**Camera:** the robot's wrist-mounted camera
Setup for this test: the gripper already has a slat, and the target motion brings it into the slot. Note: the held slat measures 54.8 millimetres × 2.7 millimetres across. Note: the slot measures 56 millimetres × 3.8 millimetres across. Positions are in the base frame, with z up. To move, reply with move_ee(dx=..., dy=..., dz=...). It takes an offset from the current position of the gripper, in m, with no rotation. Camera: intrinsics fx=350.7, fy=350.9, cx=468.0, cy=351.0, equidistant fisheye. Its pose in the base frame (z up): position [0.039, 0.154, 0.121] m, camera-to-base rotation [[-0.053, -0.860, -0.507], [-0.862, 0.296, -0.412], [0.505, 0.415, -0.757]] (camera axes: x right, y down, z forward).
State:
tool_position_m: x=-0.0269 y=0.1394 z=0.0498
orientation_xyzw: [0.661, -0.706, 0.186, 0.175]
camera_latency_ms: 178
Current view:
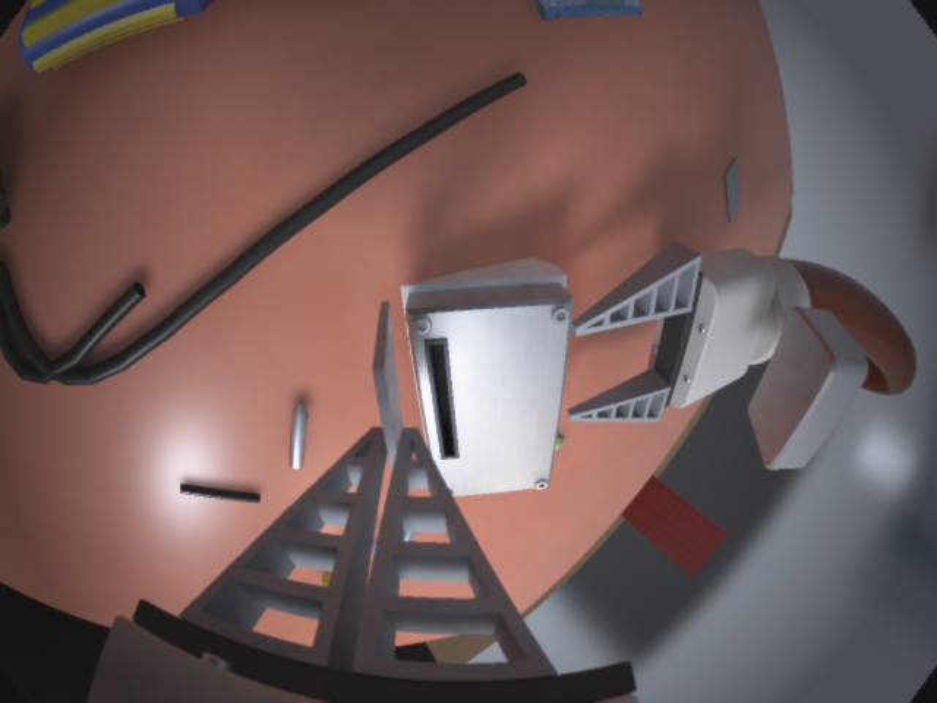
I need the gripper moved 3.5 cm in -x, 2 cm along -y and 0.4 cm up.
move_ee(dx=-0.0350, dy=-0.0200, dz=0.0040)

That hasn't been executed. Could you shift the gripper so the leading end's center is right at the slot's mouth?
move_ee(dx=-0.0226, dy=-0.0176, dz=-0.0015)
